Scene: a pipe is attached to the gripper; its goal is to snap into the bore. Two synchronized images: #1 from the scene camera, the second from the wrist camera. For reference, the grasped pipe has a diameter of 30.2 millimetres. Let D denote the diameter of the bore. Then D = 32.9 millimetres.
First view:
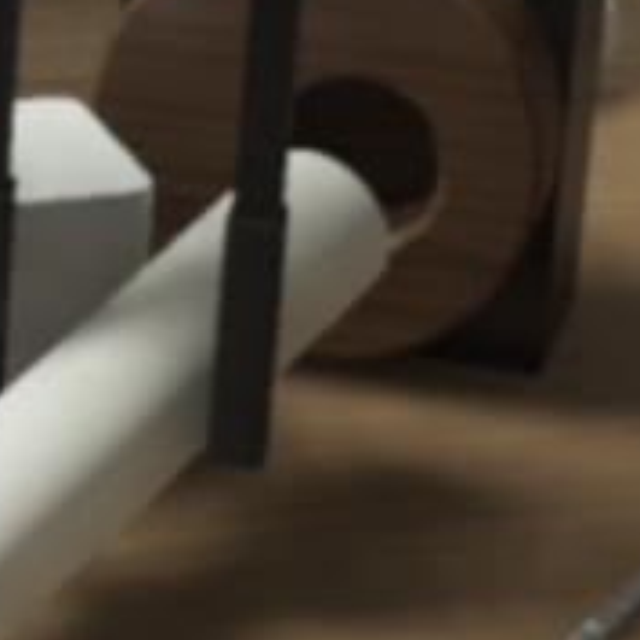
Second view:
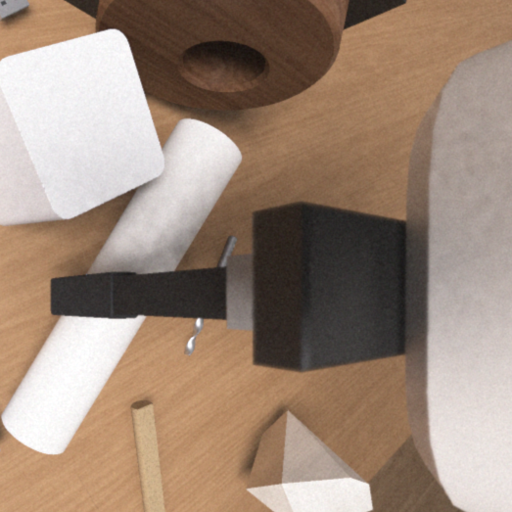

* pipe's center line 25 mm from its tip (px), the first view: (247, 288)
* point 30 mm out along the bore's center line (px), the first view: (317, 222)
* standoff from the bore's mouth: 0.0301 m
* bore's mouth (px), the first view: (354, 165)
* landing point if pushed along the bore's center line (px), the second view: (222, 69)
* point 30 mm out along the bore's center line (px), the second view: (208, 142)
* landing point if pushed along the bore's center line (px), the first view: (355, 165)
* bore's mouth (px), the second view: (222, 69)
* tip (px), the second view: (208, 143)
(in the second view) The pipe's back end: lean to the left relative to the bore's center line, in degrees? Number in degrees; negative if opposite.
21
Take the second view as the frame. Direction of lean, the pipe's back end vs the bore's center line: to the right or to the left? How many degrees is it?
left, 21 deg
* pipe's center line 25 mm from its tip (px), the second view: (176, 196)
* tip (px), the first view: (318, 222)
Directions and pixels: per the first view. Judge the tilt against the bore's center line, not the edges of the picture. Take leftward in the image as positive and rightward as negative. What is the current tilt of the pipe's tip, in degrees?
-18°
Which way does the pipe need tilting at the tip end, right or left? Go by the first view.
Left
